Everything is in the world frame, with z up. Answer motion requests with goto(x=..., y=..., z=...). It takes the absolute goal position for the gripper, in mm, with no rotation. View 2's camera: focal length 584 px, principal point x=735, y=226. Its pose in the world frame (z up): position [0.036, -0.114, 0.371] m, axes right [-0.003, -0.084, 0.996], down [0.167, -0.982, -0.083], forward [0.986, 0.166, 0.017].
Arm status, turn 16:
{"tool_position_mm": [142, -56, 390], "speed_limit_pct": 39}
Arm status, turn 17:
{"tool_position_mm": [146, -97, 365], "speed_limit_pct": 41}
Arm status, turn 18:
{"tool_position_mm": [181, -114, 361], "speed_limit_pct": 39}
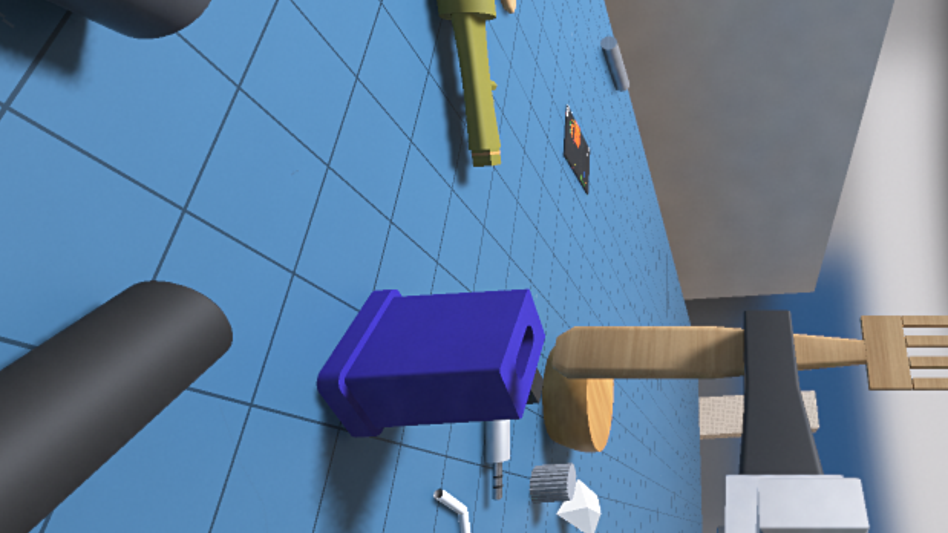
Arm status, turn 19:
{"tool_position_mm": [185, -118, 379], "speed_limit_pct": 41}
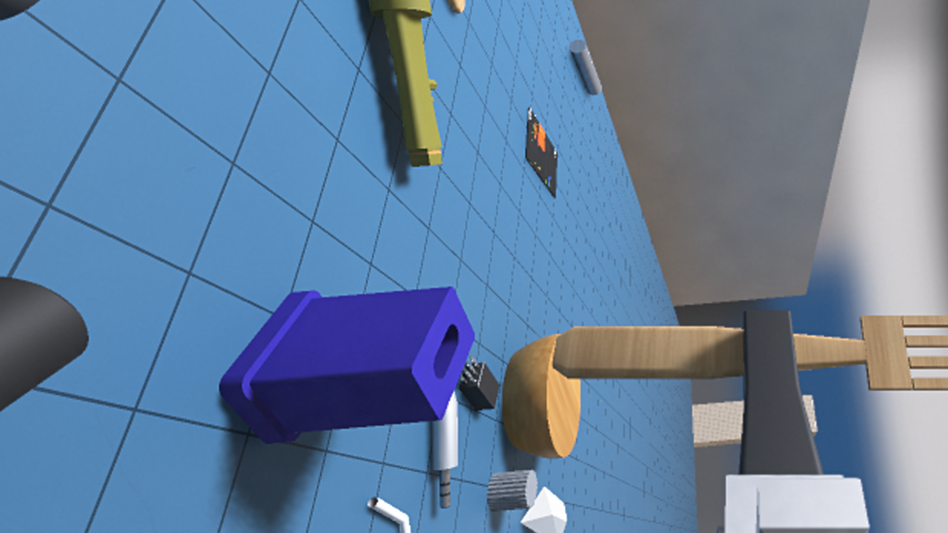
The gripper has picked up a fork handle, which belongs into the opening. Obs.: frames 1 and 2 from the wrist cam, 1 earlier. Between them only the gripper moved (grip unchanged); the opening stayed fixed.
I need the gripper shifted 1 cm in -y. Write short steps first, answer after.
Now at [185, -118, 379]
Move by [0, -10, 0]
x: 185 + 0 = 185
y: -118 - 10 = -128
z: 379 + 0 = 379
Answer: goto(x=185, y=-128, z=379)
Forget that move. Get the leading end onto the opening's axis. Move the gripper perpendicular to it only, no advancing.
goto(x=190, y=-115, z=379)
